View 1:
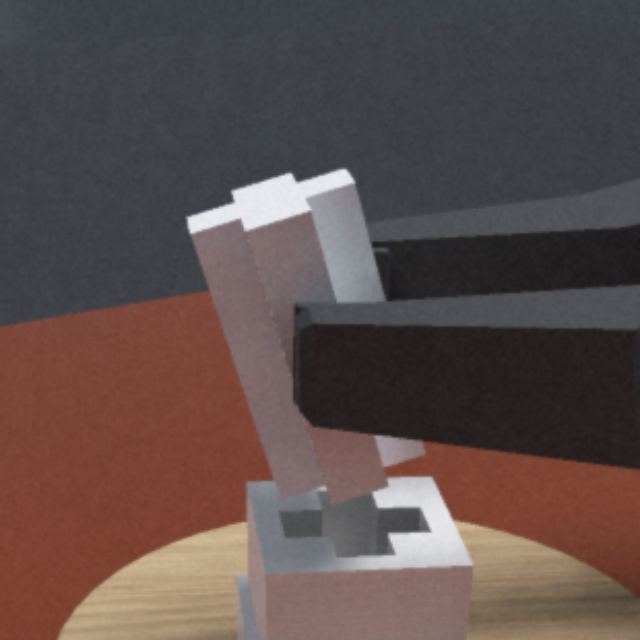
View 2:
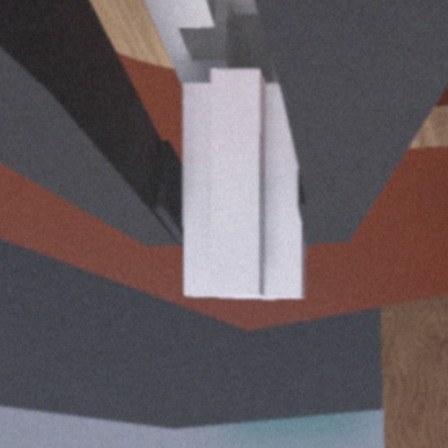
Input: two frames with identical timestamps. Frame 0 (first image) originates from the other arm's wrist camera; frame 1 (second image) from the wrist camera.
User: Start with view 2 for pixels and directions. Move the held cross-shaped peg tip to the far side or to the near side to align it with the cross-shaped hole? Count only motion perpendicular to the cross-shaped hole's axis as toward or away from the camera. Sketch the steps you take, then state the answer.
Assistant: View 2: leading end at (247,92), cross-shaped hole at (243,43)
View 1: leading end at (348,465), cross-shaped hole at (354,521)
Let g be the gap along the axis, d the offset away from view 2's camera, and s the offset to the right in view 2
s ≈ 1.2 mm
In view 2 it looks 8.4 mm out along the axis: 0.77 g + 0.64 d = 8.4
In view 1 it looks -1.2 mm across the axis (right is positive): -1.0 d - 0.04 s = -1.2
Solving: g = 10.0 mm, d = 1.2 mm
Answer: near side
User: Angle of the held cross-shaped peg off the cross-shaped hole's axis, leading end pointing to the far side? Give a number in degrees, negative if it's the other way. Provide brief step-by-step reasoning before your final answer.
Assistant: If it were straight, the held cross-shaped peg would be seen about 54° from end-on
It's seen about 71° from end-on
Its tail end leans 71 - 54 = 17° to the far side, so its leading end points to the near side
Answer: -17
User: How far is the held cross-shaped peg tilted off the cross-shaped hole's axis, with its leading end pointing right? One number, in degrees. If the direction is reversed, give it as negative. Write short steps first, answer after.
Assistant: Leading end at (247,92)
30 mm back along its center line: (246,245)
If it were straight, that would be at (243,233)
The difference has a component of 4.3 px right
At about 5.26 px/mm, that's 4.3 / 5.26 = 0.8 mm
Its tail end leans asin(0.8 / 30) = 2° that way, so its leading end points left
Answer: -2
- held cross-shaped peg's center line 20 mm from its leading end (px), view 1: (311,342)
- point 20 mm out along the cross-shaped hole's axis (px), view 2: (240,133)
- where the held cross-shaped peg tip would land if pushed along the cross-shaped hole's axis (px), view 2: (248,48)
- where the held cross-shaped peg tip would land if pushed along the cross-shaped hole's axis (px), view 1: (347,524)
